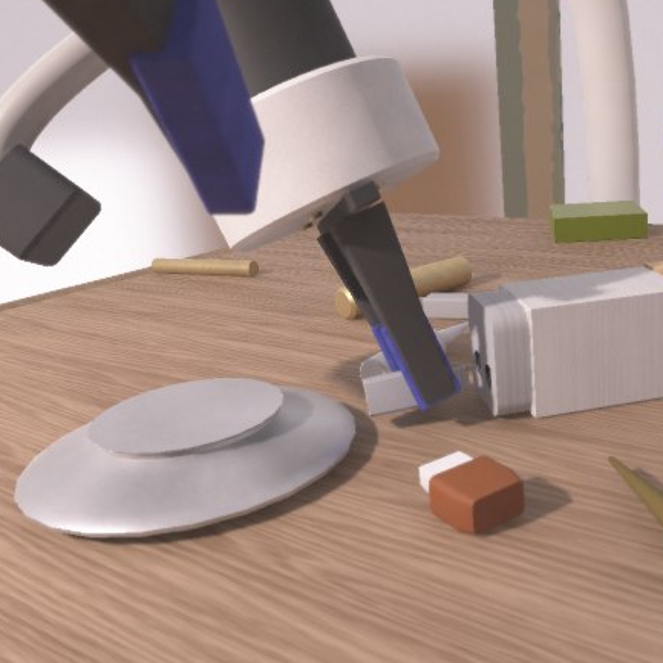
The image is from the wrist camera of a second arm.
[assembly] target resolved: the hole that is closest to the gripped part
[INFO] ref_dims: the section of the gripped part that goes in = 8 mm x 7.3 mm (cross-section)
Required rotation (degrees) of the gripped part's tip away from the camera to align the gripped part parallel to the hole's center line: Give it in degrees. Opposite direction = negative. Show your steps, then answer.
If it were straight, the gripped part would be seen about 79° from end-on
It's seen about 81° from end-on
Its tail end leans 81 - 79 = 2° further from the camera, so its tip points nearer to the camera
=> 2

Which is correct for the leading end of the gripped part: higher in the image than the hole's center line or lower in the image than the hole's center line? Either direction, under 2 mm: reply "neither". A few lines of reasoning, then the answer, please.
Tip at (466, 376), hole at (488, 375)
Gap along the axis ≈ 7.7 mm
Pushed straight in, it lands at (486, 373)
Its miss has a component of 2.2 px toward the top of the picture
Scale that way ≈ 2.68 px/mm
Offset = 2.2 / 2.68 = 0.8 mm
=> neither

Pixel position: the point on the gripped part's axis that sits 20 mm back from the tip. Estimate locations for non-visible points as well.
(414, 387)

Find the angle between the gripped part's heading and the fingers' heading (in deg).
75 degrees

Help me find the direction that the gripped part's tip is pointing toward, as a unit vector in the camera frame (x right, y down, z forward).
[0.96, -0.20, 0.18]

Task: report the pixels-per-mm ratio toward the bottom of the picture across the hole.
2.7
